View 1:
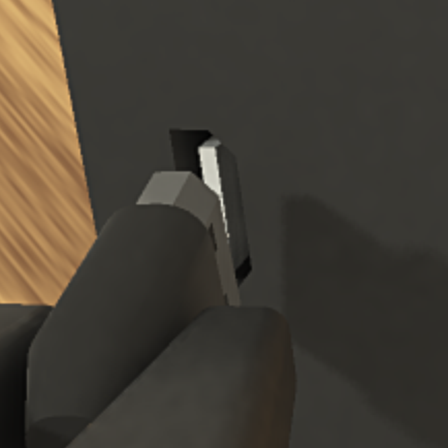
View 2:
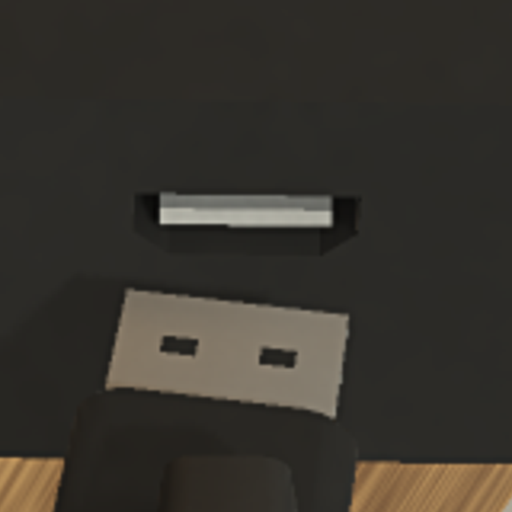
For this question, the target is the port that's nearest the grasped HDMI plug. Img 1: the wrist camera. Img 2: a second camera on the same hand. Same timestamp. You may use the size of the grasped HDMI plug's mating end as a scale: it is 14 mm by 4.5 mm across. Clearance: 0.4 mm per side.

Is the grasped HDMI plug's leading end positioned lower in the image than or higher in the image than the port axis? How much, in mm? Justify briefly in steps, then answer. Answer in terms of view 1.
Tip at (202, 249), port at (213, 214)
Gap along the axis ≈ 7.5 mm
Pushed straight in, it lands at (230, 220)
Its miss has a component of 6.4 px down in the image
Scale that way ≈ 11.33 px/mm
Offset = 6.4 / 11.33 = 0.6 mm
So: 0.6 mm lower

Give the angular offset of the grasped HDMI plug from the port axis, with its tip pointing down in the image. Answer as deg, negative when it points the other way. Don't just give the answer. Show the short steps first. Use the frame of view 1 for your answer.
Tip at (202, 249)
10 mm back along its center line: (172, 311)
If it were straight, that would be at (158, 294)
The difference has a component of 18.0 px down in the image
At about 12.66 px/mm, that's 18.0 / 12.66 = 1.4 mm
Its tail end leans asin(1.4 / 10) = 8° that way, so its tip points up in the image
So: -8

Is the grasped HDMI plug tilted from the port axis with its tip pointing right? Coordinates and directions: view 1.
No

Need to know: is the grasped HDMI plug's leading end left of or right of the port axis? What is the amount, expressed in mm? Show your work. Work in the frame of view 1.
Tip at (202, 249), port at (213, 214)
Gap along the axis ≈ 7.5 mm
Pushed straight in, it lands at (230, 220)
Its miss has a component of 16.2 px right
Scale that way ≈ 11.74 px/mm
Offset = 16.2 / 11.74 = 1.4 mm
So: 1.4 mm right

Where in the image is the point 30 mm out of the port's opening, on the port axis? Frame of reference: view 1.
(69, 355)

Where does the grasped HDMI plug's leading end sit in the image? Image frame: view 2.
(237, 323)

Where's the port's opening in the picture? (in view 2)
(245, 225)

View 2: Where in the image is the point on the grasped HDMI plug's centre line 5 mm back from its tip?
(226, 383)

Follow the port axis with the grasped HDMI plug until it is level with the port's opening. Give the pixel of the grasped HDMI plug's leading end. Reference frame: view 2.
(236, 241)
